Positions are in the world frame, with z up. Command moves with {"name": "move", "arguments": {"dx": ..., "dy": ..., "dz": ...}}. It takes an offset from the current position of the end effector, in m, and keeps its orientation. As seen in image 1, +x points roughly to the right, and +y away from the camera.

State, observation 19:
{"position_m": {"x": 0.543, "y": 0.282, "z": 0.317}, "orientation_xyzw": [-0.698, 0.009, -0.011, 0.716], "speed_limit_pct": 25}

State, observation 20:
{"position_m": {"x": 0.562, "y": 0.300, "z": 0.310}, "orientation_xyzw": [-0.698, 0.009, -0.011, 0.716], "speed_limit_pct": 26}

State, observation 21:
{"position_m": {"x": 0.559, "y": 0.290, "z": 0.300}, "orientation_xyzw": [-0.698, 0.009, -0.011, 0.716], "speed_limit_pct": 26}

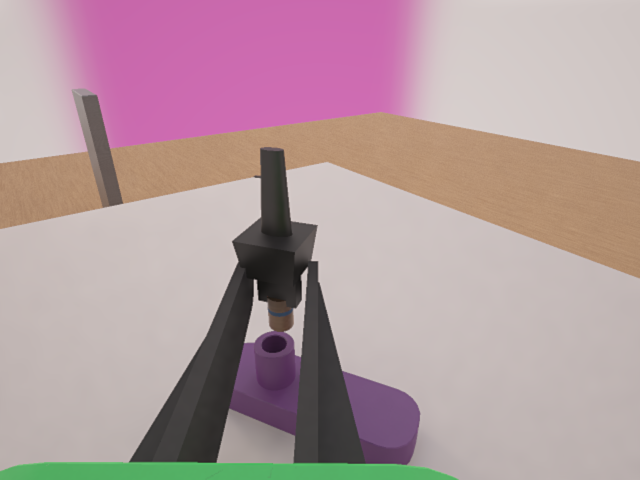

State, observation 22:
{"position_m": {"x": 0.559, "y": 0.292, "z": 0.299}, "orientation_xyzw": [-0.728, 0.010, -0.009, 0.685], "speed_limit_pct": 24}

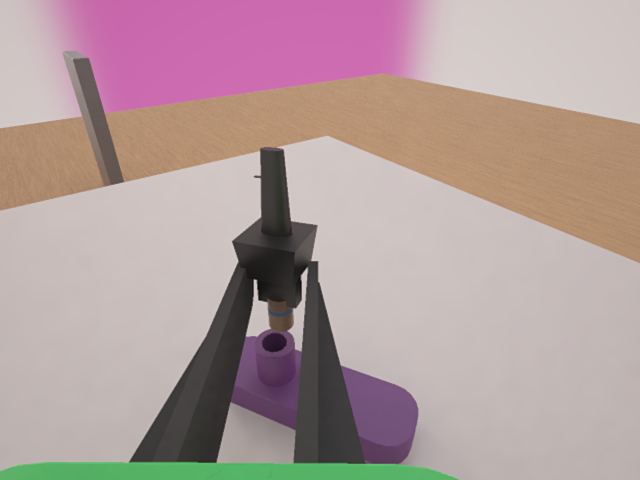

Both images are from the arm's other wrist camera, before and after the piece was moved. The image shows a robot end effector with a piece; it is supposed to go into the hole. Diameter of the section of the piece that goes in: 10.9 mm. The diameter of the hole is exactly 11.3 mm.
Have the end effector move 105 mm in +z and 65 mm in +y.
{"name": "move", "arguments": {"dx": 0.000, "dy": 0.065, "dz": 0.105}}

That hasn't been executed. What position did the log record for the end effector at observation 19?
{"x": 0.543, "y": 0.282, "z": 0.317}
